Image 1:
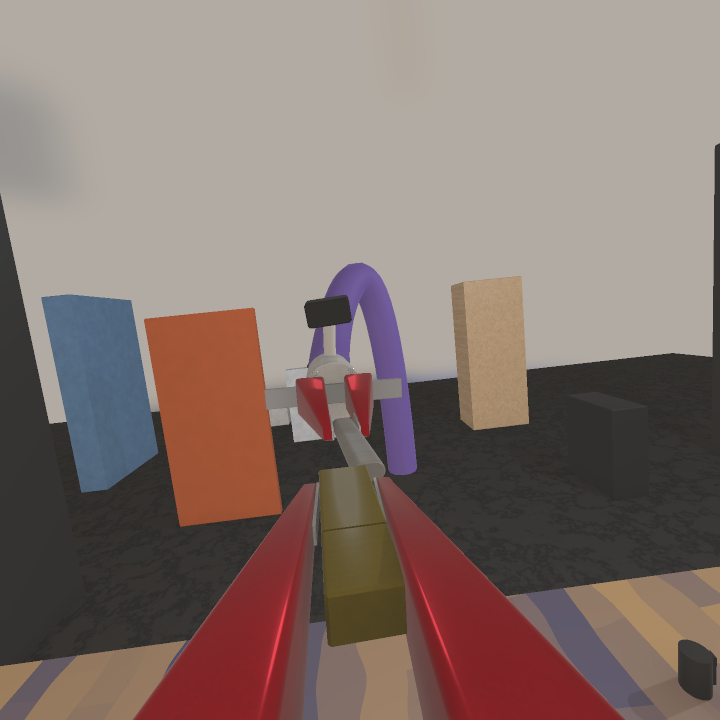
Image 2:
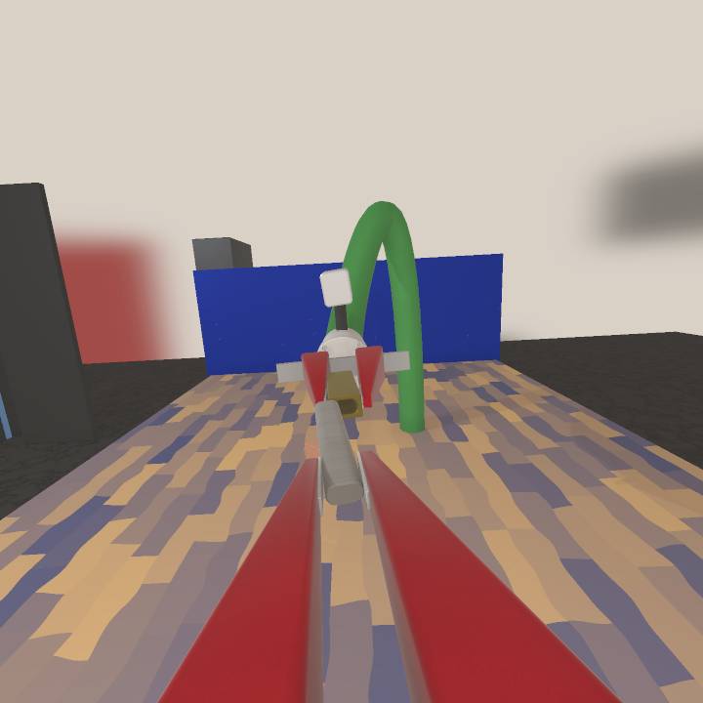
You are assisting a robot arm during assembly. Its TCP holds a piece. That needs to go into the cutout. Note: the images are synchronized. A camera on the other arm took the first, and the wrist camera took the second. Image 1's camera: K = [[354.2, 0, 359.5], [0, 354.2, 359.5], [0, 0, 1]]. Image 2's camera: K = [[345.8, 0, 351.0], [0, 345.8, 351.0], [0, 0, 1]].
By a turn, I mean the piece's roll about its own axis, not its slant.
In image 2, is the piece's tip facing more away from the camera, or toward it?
Away
